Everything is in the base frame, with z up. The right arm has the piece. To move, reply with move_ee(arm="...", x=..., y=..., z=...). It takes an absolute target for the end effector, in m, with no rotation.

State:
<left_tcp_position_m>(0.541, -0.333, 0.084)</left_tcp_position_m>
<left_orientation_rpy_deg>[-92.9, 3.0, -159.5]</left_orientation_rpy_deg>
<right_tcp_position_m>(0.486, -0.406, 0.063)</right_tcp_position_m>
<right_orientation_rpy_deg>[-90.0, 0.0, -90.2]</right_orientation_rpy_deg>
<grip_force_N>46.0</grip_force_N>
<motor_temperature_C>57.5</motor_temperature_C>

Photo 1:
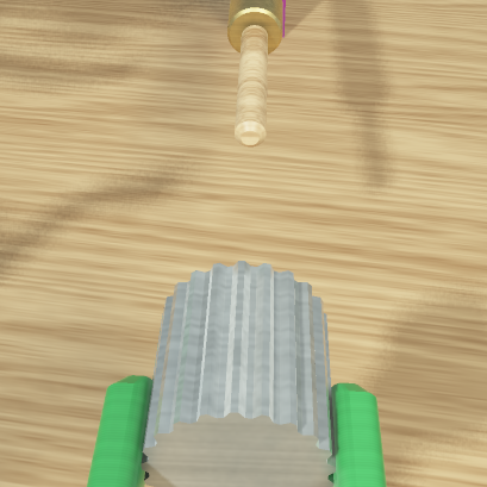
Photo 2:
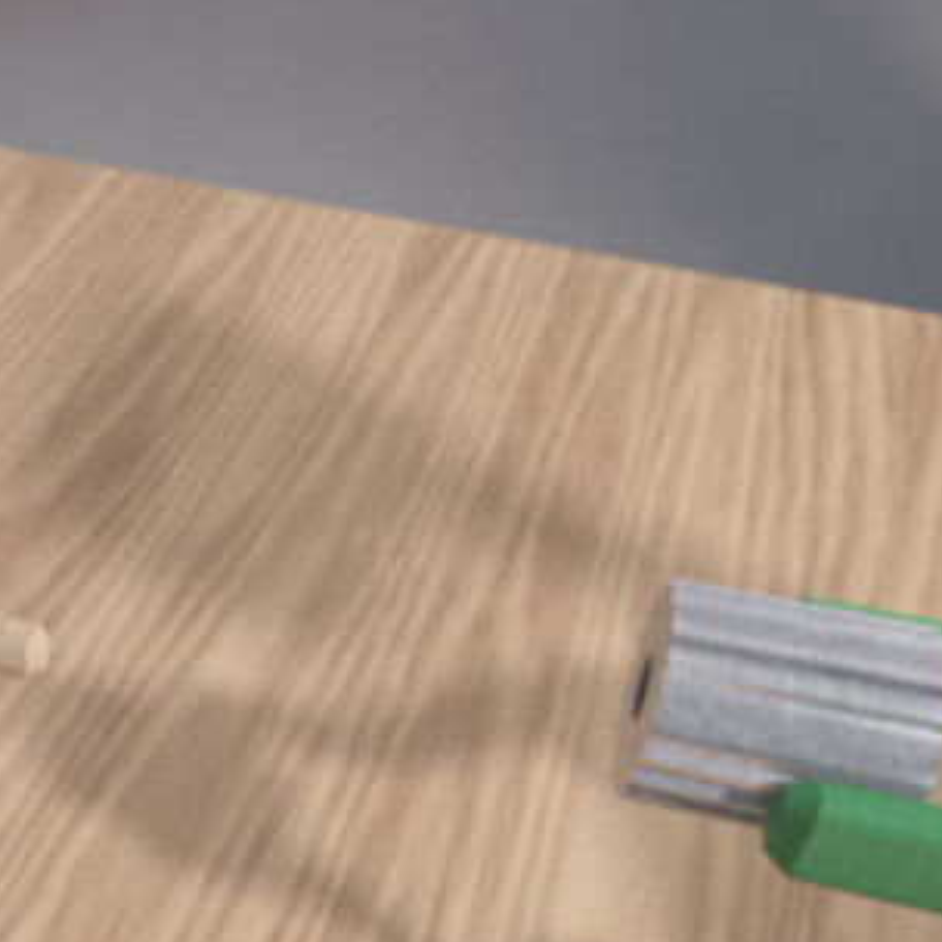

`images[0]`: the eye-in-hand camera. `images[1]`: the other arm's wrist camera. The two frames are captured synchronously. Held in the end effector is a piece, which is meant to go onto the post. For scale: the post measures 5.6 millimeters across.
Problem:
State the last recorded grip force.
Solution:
46.0 N
